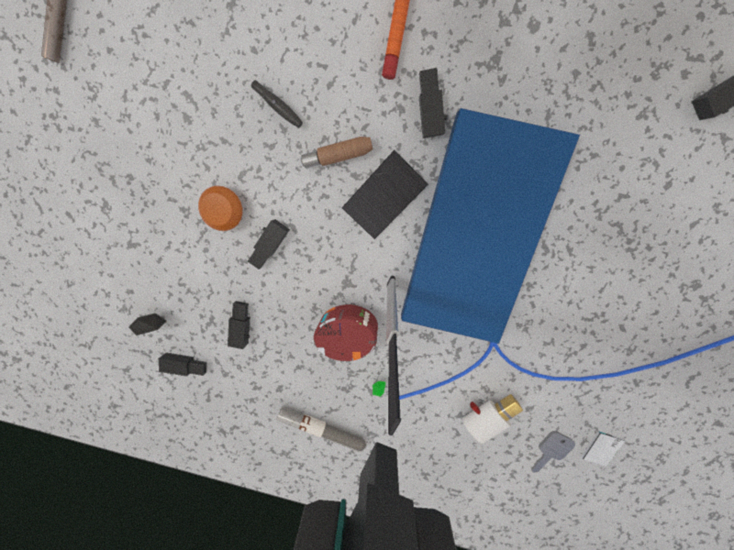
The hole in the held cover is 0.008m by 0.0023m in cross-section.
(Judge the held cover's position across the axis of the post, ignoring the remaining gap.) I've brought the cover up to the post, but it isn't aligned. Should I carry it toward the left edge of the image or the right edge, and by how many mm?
The right edge, 5 mm

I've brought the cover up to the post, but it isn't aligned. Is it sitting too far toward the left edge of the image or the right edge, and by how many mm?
The left edge, 5 mm

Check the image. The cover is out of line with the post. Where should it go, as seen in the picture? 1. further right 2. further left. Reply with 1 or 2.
1

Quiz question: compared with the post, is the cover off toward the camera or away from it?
Toward it

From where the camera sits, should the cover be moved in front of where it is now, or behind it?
behind

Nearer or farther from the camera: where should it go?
farther

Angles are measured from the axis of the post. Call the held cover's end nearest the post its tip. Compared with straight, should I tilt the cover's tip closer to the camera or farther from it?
Closer to the camera.

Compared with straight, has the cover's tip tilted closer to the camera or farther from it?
Farther from the camera.
